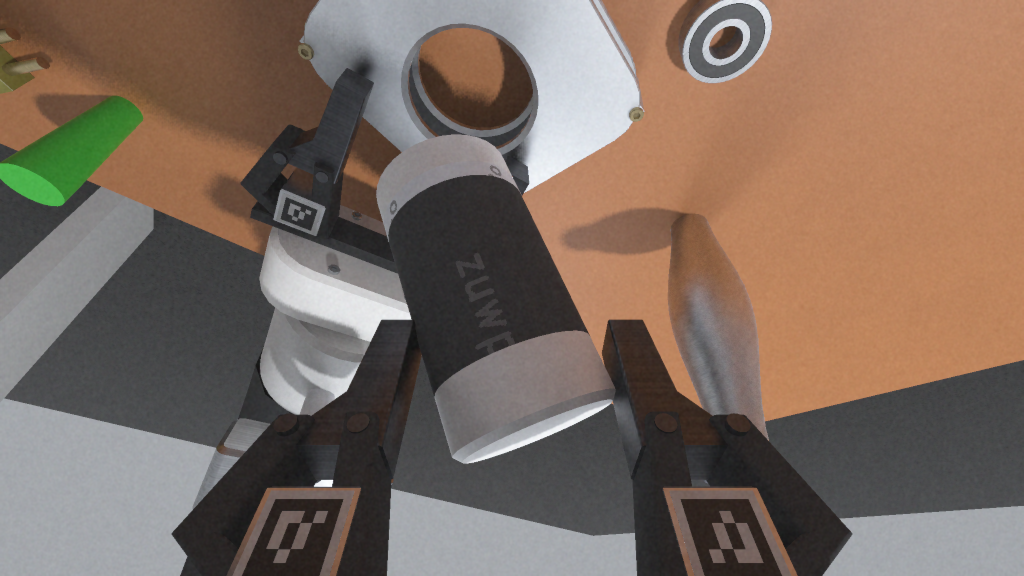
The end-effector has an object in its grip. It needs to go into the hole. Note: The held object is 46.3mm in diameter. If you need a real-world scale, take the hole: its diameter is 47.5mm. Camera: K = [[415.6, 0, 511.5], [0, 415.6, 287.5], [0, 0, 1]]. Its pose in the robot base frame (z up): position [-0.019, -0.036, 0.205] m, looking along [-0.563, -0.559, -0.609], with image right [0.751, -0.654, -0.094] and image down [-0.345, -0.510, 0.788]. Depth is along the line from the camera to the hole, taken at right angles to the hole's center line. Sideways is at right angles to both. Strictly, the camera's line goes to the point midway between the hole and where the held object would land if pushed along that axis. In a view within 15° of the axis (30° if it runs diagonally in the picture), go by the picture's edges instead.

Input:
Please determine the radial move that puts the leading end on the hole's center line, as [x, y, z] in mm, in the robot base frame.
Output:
[13.1, 6.4, 0.0]

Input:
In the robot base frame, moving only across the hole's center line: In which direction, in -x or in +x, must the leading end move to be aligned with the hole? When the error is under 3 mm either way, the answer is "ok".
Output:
+x

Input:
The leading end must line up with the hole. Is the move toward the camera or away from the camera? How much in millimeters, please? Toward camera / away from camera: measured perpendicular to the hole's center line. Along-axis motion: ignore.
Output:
toward, 15 mm

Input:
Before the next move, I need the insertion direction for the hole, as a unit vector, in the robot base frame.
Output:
[0.00, 0.00, -1.00]

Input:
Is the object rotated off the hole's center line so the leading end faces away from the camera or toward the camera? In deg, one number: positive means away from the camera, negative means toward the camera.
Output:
-1

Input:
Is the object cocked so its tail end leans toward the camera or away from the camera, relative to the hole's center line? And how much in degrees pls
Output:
away, 1 degree

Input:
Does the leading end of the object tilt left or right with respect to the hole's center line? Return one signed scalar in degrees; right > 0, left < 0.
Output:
-28

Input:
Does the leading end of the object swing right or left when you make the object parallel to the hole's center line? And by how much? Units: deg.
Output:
right, 28 degrees
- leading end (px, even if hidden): [442, 184]
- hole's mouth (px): [469, 100]
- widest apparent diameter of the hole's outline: 133 px
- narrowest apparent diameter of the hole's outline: 117 px
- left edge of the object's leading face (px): [381, 184]
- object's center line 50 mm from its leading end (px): [489, 305]
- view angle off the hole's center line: 30 degrees
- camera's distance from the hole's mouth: 17.1 cm
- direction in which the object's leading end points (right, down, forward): [-0.35, -0.84, 0.41]
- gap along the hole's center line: 33 mm
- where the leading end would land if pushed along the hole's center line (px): [458, 131]
